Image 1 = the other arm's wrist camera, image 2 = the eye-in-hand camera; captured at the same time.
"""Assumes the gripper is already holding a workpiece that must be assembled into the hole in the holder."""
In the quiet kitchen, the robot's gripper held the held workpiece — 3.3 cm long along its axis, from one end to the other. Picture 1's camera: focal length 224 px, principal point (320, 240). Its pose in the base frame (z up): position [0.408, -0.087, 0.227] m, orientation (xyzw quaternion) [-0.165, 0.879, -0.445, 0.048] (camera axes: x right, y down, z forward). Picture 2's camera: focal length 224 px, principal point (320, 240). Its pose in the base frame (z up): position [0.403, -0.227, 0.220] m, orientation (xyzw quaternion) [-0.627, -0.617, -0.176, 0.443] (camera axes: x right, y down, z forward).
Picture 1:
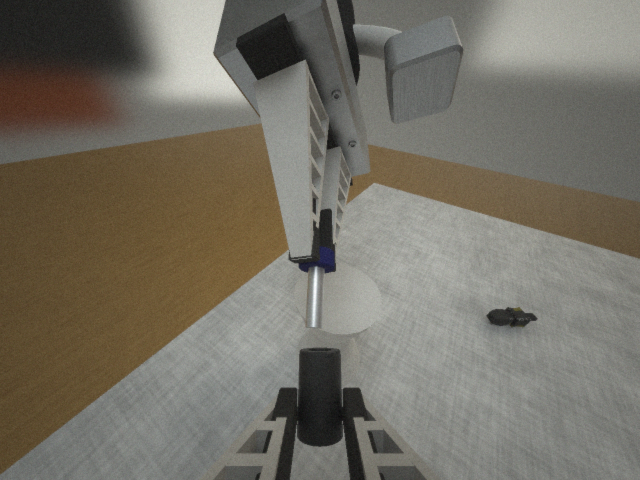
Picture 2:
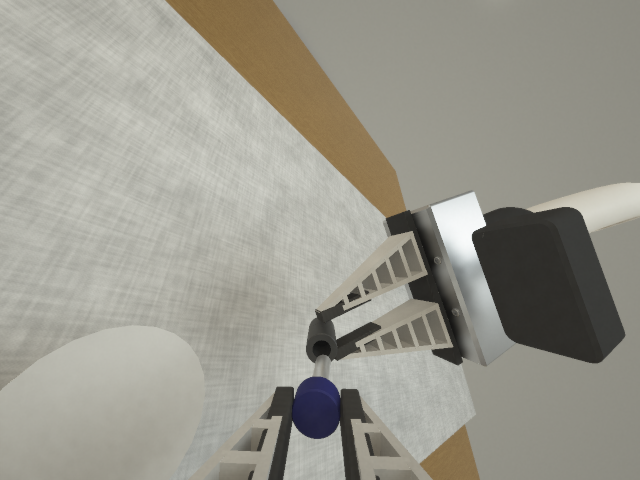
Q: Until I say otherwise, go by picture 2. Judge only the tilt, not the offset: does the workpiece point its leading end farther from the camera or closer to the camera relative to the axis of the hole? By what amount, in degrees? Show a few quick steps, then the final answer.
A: If it were straight, the workpiece would be seen about 28° from end-on
It's seen about 28° from end-on
Its tail end leans 28 - 28 = 0°
Final answer: 0 deg

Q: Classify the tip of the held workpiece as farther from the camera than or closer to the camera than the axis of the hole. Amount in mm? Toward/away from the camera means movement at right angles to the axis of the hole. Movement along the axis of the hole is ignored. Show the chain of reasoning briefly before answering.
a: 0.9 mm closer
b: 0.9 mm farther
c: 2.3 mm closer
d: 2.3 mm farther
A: Picture 2: leading end at (323, 362), hole at (321, 349)
Picture 1: leading end at (313, 327), hole at (319, 349)
Let g be the gap along the axis, d the offset away from picture 2's camera, and s the offset to the right in picture 2
s ≈ 0.8 mm
In picture 2 it looks 5.5 mm out along the axis: 0.43 g + 0.9 d - 0.01 s = 5.5
In picture 1 it looks 7.9 mm out along the axis: 0.99 g + 0.03 d - 0.1 s = 7.9
Solving: g = 8.0 mm, d = 2.3 mm
Final answer: d

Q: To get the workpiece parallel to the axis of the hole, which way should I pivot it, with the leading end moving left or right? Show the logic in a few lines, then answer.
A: Leading end at (323, 362)
30 mm back along its center line: (316, 409)
If it were straight, that would be at (323, 410)
The difference has a component of 7.8 px left
At about 2.98 px/mm, that's 7.8 / 2.98 = 2.6 mm
Its tail end leans asin(2.6 / 30) = 5° that way, so its leading end points right
Final answer: left

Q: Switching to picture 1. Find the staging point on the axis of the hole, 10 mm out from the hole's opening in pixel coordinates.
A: (319, 322)

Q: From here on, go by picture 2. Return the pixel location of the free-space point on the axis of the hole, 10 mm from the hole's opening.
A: (321, 359)

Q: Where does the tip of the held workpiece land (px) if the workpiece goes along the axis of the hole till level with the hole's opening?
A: (323, 354)

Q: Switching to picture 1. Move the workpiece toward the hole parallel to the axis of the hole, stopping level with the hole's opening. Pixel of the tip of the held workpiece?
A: (313, 349)
